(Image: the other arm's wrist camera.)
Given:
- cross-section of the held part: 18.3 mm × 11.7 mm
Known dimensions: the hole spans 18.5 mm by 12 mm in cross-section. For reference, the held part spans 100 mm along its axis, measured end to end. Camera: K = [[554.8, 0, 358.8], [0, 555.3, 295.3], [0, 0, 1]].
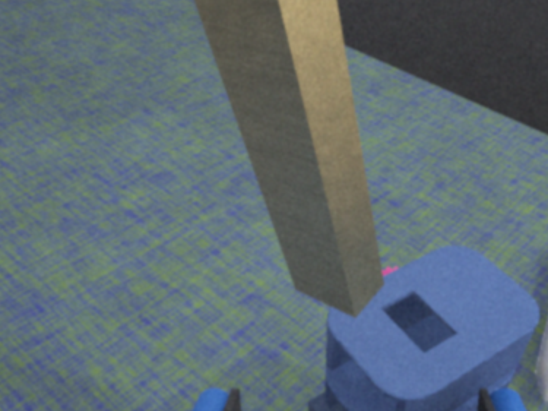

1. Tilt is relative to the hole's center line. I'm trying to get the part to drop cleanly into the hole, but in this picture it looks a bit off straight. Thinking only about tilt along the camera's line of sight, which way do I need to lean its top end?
Away from the camera
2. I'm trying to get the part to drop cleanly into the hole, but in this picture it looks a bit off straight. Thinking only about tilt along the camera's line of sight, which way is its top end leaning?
Toward the camera
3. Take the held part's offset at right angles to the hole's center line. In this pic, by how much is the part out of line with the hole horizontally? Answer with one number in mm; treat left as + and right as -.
+21.0 mm
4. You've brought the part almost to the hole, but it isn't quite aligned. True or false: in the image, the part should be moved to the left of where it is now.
False
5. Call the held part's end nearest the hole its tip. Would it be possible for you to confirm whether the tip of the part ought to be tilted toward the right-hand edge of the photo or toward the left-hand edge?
It ought to be tilted toward the left-hand edge.
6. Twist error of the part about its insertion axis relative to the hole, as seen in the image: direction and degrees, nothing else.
counterclockwise 18.1°
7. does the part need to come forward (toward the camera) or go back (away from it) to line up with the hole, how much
back, 7.9 mm
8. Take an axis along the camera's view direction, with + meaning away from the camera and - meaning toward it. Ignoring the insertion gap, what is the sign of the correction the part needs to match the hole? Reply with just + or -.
+
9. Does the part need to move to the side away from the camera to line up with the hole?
Yes
